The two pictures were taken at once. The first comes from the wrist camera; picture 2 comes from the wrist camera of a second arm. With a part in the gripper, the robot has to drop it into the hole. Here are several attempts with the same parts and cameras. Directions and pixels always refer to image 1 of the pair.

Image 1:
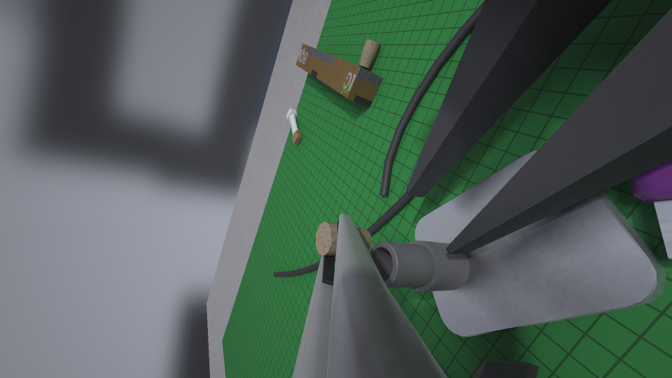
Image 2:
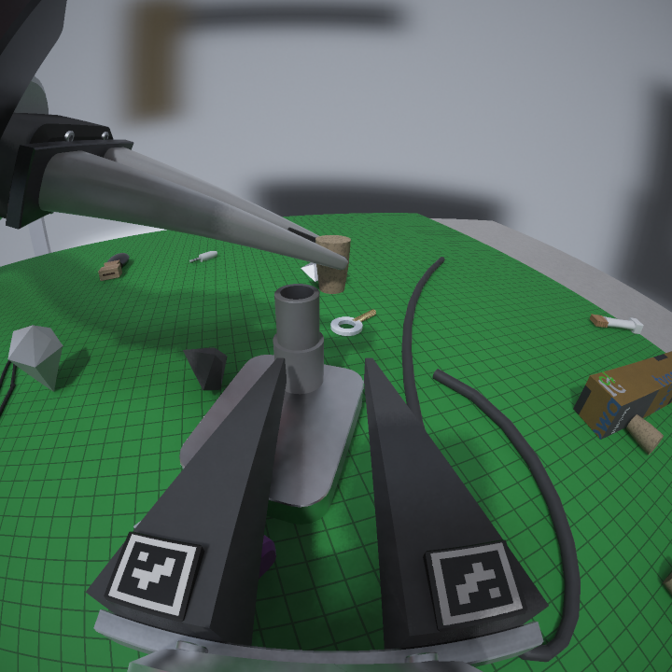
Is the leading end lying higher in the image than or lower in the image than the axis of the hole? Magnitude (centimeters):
higher, 0.97 cm
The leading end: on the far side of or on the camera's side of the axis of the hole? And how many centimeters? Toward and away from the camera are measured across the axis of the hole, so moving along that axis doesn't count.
far side, 1.16 cm
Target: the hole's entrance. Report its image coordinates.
[380, 264]
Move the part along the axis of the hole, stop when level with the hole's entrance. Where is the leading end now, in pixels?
[364, 241]

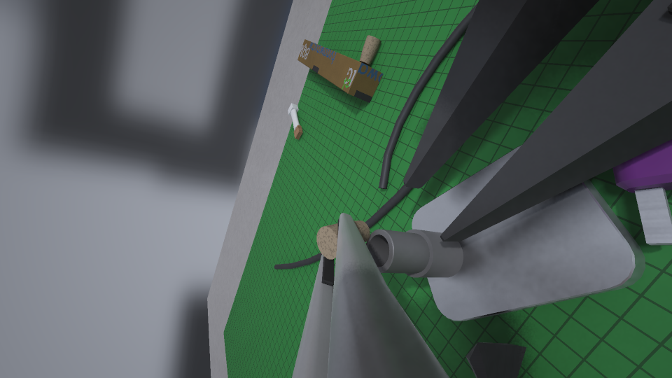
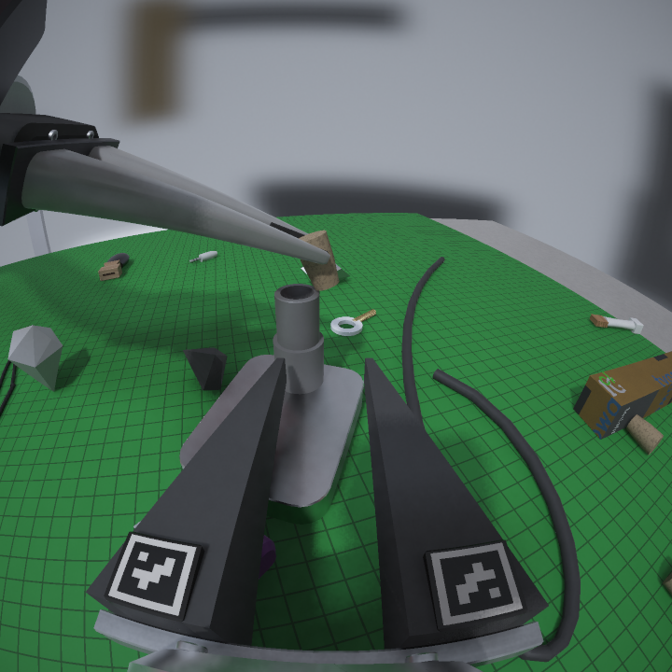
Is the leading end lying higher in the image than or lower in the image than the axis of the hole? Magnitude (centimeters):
higher, 0.81 cm
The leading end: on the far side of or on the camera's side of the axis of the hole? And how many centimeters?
far side, 1.01 cm
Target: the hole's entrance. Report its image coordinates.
[378, 250]
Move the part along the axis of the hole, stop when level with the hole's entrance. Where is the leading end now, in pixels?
[365, 231]

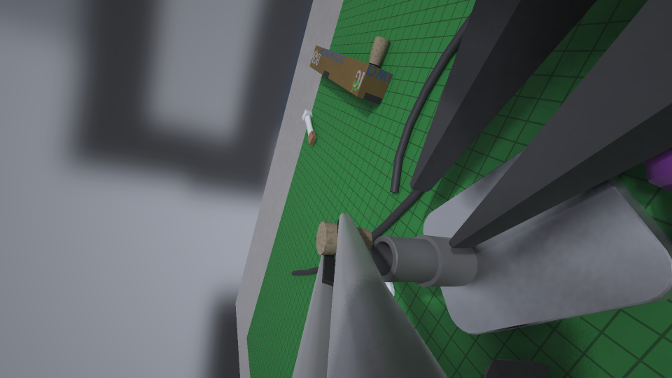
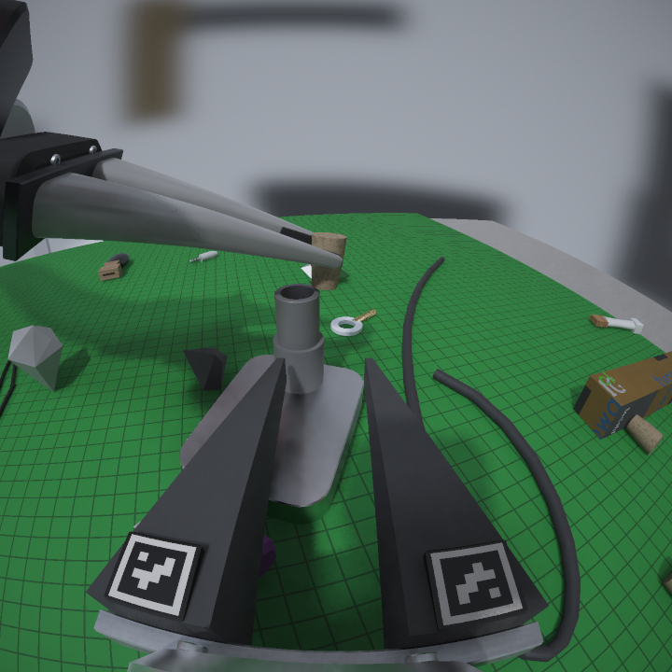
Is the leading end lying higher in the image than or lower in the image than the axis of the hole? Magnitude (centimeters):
higher, 0.70 cm
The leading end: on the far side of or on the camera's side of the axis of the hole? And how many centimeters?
far side, 0.97 cm
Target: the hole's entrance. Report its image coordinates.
[382, 258]
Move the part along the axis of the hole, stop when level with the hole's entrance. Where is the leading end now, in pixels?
[369, 241]

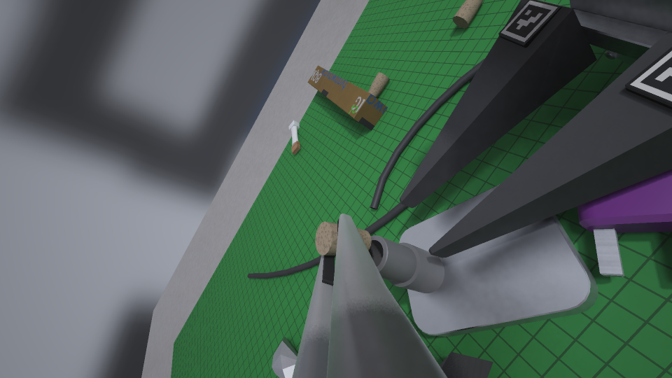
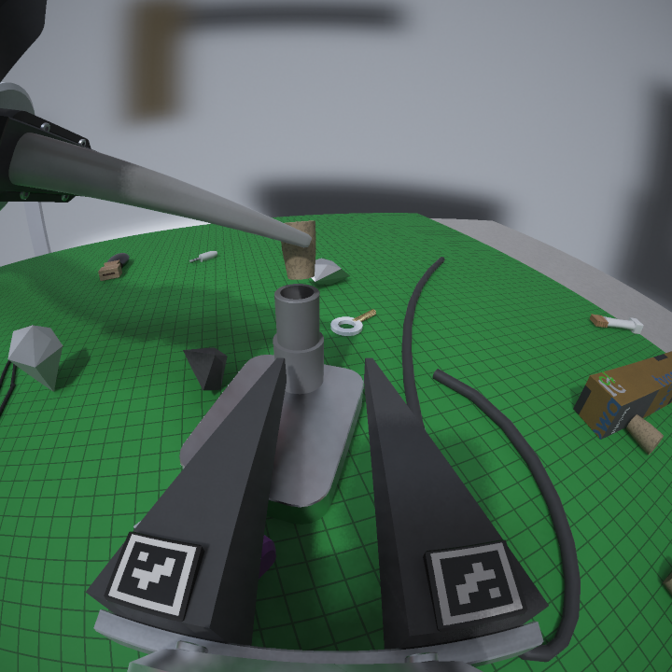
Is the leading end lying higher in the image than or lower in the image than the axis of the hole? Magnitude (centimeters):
higher, 0.45 cm
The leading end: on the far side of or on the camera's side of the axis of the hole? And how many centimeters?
camera's side, 0.09 cm
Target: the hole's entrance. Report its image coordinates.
[371, 254]
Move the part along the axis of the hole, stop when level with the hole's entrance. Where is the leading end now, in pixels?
[375, 246]

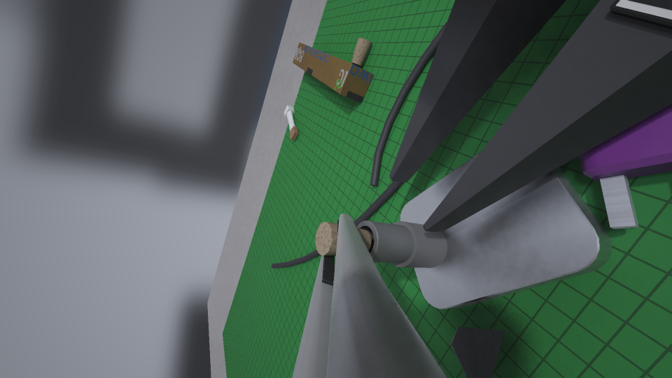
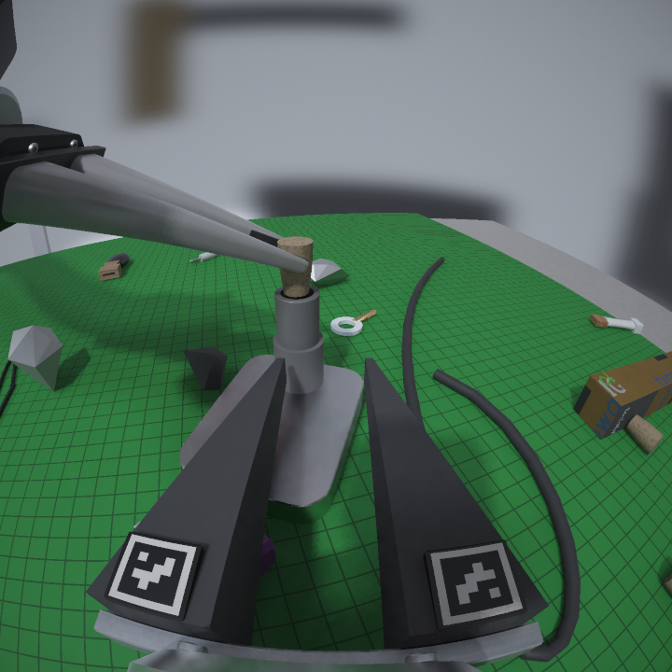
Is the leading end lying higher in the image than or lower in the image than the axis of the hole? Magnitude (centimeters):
lower, 0.02 cm
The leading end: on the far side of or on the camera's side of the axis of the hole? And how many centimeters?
camera's side, 0.02 cm
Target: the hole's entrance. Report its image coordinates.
[364, 240]
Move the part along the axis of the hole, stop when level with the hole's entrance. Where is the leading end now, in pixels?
[364, 241]

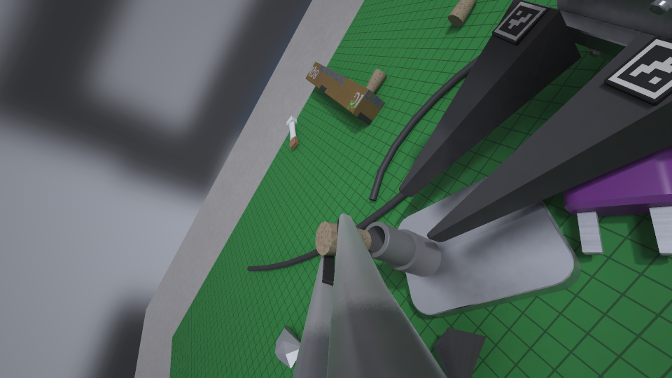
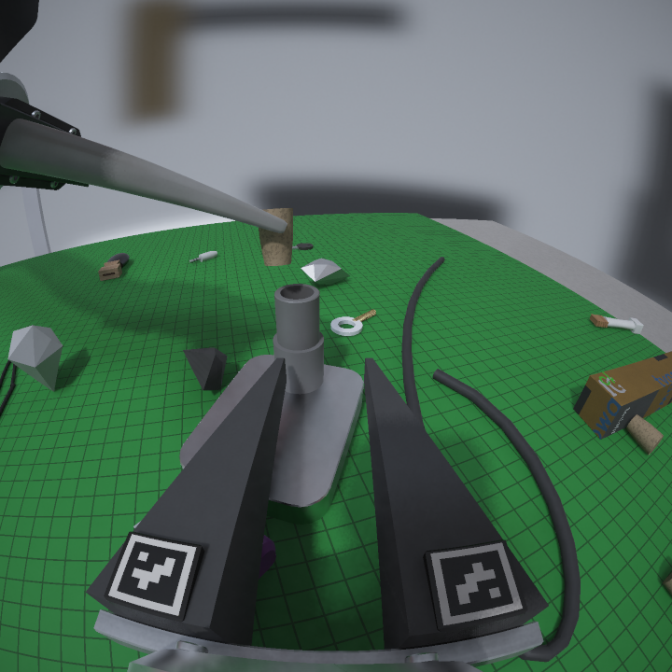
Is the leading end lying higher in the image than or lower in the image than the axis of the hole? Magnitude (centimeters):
lower, 0.29 cm
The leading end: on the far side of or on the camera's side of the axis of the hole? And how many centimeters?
camera's side, 0.70 cm
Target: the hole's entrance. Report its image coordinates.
[374, 239]
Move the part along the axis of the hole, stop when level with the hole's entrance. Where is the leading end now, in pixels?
[382, 248]
